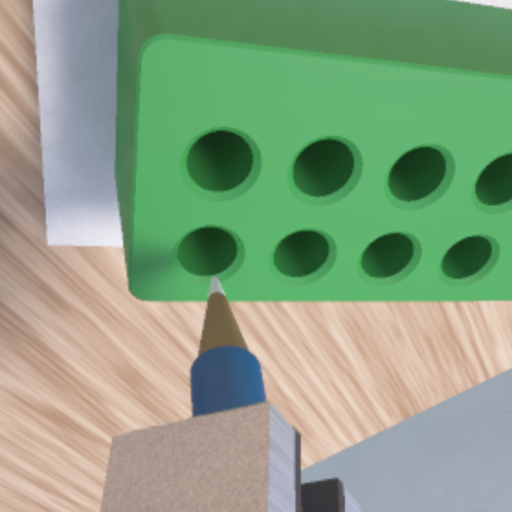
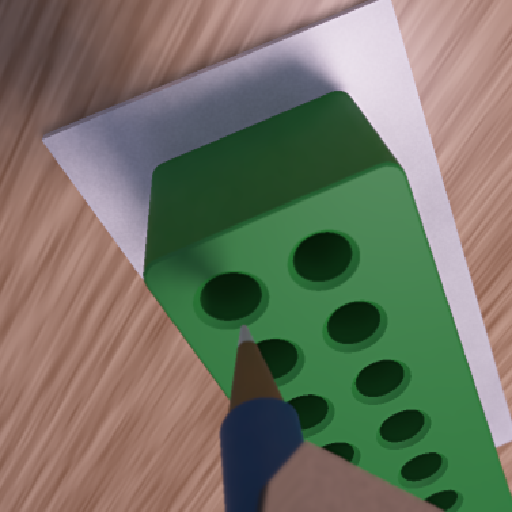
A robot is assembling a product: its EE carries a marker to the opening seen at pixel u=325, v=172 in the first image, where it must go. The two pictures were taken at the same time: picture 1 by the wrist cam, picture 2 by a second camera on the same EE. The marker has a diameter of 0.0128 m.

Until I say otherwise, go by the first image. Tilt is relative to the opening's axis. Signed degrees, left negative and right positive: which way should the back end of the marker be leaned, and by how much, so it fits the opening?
+4°
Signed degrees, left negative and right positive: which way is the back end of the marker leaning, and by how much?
-4°
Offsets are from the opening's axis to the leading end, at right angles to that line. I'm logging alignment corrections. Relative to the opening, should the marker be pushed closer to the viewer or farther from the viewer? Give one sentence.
It should be pushed closer to the viewer.
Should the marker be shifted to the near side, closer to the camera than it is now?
Yes
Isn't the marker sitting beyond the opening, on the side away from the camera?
Yes
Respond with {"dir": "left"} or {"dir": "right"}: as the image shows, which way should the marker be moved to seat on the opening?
{"dir": "right"}
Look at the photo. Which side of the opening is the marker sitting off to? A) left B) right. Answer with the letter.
A
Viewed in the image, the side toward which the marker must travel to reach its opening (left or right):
Right
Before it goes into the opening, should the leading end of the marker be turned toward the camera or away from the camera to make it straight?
toward
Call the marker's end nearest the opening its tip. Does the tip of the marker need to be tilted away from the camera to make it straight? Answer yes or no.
no
